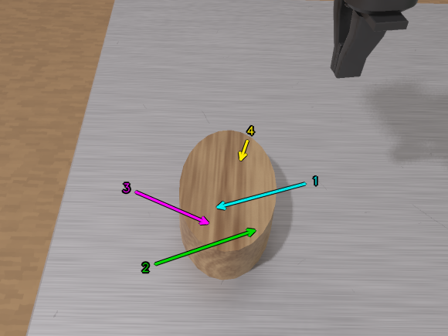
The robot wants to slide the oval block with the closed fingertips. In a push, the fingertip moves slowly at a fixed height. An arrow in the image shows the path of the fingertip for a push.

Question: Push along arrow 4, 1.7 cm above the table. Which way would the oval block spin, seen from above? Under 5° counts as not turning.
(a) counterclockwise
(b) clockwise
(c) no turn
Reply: c

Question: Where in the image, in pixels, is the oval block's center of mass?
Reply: (226, 199)

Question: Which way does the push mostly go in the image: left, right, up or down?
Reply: down

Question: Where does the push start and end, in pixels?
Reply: From (247, 140) to (240, 159)
